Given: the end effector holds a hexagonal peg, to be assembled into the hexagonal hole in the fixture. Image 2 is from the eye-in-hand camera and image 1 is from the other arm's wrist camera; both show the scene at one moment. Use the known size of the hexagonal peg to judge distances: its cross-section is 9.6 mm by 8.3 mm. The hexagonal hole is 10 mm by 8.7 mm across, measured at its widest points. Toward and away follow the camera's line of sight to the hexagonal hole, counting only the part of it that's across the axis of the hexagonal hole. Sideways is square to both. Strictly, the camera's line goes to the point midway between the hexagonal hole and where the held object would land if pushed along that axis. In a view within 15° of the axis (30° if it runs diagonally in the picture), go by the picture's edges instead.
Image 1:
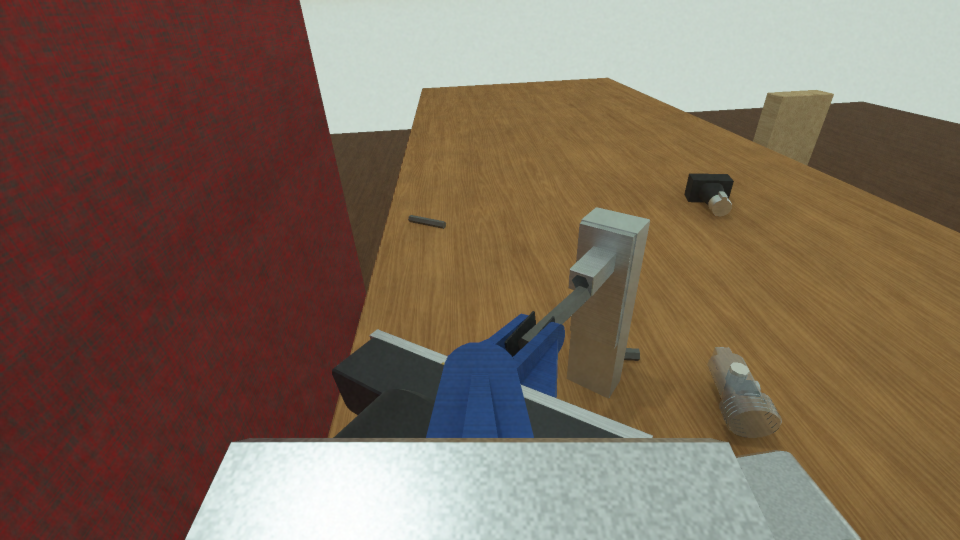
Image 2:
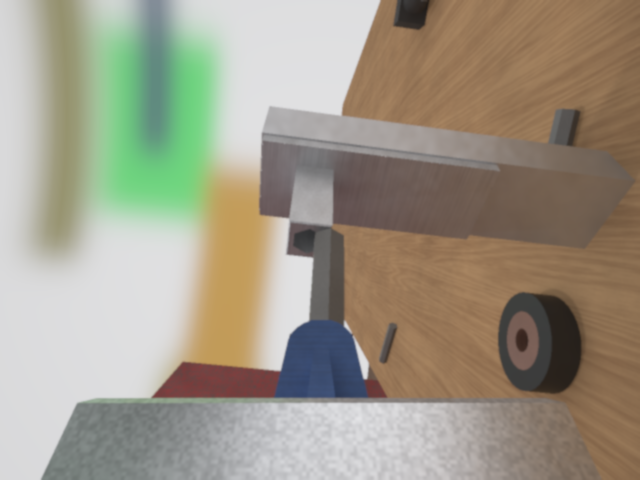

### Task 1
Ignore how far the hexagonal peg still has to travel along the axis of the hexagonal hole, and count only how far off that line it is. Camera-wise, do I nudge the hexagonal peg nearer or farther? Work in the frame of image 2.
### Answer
farther

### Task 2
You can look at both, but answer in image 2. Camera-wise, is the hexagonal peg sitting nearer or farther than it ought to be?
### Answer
nearer

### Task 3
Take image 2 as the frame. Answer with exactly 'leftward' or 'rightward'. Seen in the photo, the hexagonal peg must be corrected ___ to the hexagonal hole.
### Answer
leftward

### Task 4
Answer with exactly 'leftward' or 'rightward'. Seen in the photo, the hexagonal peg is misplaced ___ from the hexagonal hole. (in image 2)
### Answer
rightward

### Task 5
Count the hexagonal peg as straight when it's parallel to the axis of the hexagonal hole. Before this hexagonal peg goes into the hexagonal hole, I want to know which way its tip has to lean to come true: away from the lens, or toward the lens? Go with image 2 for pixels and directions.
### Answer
Away from the lens

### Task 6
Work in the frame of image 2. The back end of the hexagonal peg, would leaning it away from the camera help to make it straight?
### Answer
No
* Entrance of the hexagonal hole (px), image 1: [580, 282]
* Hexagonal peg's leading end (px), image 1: [582, 293]
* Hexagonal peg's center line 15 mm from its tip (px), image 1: [568, 307]
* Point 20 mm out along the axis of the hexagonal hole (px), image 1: [562, 301]
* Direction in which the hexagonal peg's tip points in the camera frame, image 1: [0.65, -0.43, 0.63]
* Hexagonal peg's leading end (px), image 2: [328, 239]
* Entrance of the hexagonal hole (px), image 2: [308, 241]
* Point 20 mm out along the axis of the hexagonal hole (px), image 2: [304, 293]
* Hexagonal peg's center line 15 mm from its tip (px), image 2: [327, 279]
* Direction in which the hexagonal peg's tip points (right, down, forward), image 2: [0.04, -0.70, 0.71]
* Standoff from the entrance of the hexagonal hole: 0.4 mm
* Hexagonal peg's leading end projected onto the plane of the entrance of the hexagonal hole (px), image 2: [328, 238]
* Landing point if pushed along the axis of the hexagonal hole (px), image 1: [583, 293]

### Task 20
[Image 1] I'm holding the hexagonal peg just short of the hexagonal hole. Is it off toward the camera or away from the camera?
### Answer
It's off away from the camera.

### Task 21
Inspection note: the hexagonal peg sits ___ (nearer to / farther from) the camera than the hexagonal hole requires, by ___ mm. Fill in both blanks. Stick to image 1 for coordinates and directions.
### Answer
Farther from, 4.2 mm

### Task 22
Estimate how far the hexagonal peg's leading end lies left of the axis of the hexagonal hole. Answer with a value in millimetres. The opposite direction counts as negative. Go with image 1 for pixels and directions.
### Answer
-4.7

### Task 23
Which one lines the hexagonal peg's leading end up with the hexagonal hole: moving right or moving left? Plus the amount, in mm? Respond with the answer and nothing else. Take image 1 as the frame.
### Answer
4.7 mm left
